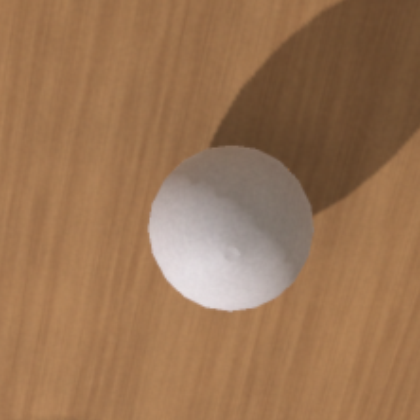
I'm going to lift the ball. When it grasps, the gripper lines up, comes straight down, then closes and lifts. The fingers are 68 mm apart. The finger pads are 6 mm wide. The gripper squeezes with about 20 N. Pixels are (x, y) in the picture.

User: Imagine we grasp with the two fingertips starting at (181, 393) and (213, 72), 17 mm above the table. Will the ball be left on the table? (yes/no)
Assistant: no
